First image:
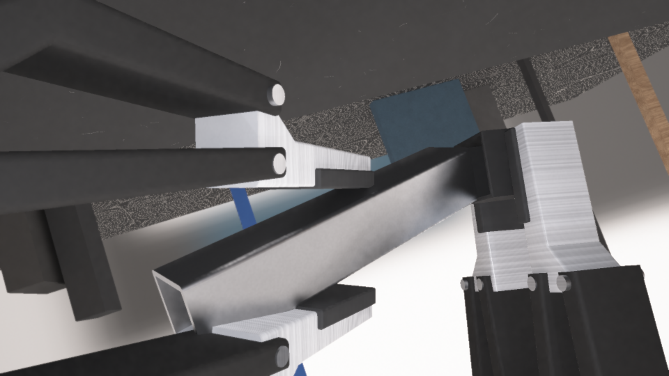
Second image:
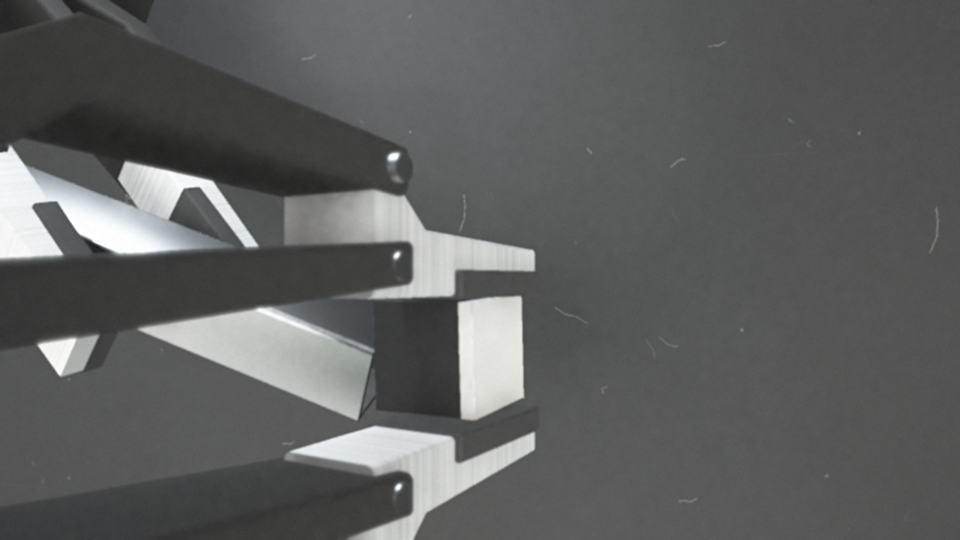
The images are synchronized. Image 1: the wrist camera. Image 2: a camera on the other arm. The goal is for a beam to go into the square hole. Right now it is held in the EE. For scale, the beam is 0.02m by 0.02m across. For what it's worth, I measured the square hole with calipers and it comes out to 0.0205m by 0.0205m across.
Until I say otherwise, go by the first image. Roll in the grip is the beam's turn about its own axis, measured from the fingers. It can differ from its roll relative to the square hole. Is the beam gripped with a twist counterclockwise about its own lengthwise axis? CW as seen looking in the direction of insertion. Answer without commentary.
no
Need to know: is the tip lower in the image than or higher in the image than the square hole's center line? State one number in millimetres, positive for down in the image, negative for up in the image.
0.4
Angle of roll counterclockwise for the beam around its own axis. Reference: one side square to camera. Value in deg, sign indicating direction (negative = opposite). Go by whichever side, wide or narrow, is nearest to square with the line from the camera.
-24
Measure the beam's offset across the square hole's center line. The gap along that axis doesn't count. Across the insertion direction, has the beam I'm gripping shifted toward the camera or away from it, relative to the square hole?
It has shifted away from the camera.
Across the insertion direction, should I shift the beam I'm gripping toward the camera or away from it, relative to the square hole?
I should shift it toward the camera.
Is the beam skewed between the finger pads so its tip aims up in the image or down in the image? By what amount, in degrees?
up, 19 deg
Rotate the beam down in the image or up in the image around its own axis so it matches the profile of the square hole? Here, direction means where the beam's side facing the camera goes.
up
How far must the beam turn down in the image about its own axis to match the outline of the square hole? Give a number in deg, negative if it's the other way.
-19
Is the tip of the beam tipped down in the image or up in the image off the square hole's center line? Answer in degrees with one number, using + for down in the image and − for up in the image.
-14
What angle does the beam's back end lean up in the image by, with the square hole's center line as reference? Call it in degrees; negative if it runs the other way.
-14
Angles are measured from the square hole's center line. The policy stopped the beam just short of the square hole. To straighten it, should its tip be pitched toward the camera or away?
Its tip should be pitched toward the camera.
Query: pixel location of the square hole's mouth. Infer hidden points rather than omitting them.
(471, 170)
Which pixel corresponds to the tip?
(451, 173)
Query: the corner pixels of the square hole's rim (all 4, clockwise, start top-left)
(454, 148), (480, 135), (490, 194), (463, 201)
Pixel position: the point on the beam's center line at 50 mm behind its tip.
(351, 224)
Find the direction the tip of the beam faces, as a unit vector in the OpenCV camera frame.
[0.75, -0.34, 0.57]
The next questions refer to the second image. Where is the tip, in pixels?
(382, 365)
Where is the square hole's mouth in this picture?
(403, 348)
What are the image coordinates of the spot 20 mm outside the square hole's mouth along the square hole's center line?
(333, 344)
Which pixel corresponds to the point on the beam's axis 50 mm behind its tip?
(192, 289)
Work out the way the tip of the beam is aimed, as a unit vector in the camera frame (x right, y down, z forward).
[0.93, 0.35, -0.13]
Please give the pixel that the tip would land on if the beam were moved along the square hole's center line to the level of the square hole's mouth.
(404, 367)
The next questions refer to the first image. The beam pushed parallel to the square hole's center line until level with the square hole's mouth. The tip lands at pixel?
(466, 171)
